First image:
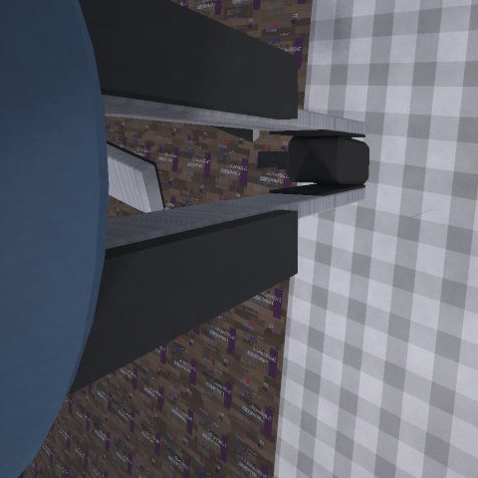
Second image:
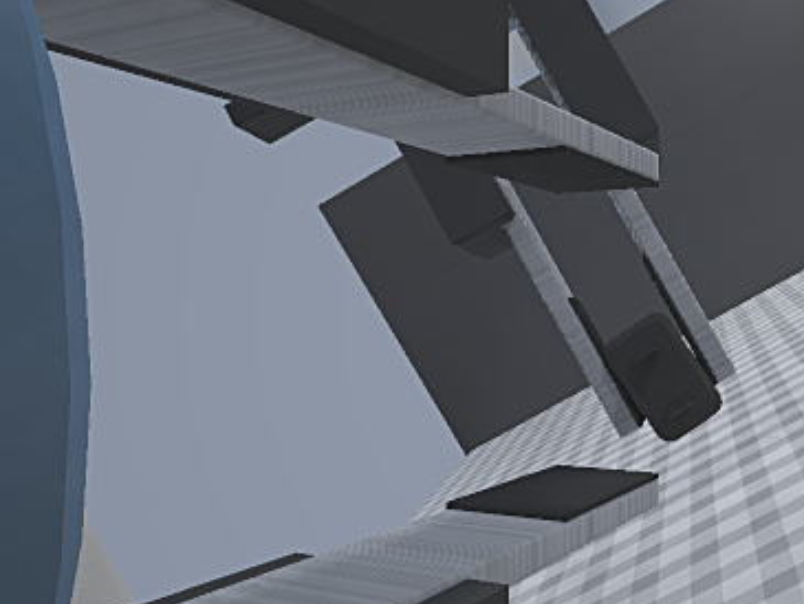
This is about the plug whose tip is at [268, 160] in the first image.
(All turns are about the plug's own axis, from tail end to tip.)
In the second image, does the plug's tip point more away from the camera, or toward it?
toward

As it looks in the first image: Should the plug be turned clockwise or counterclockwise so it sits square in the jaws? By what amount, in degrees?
counterclockwise, 4.7 degrees
